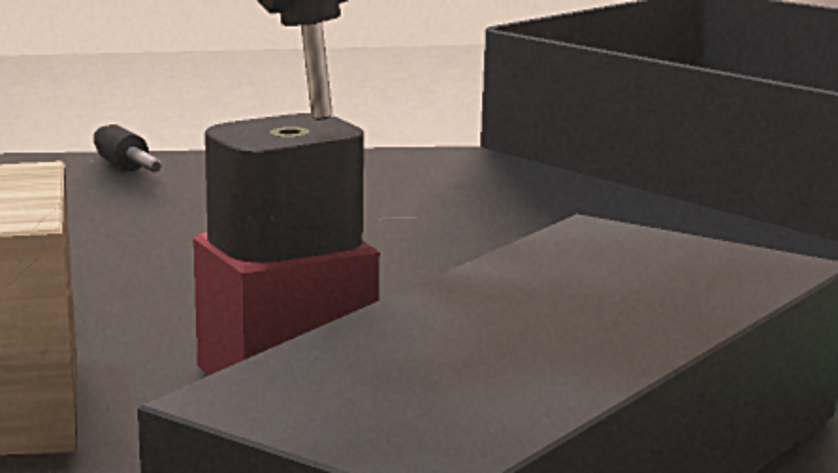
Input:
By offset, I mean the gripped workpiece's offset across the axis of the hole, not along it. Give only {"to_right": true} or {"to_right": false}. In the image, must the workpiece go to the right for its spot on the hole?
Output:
{"to_right": false}
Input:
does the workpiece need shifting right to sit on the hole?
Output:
no
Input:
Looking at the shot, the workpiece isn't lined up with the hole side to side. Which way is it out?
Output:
Right
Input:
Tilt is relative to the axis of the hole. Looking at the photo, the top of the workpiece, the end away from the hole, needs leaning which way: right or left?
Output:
right
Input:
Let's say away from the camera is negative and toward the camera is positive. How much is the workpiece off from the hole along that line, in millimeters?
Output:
+4.1 mm
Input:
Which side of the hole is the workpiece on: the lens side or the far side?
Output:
the lens side
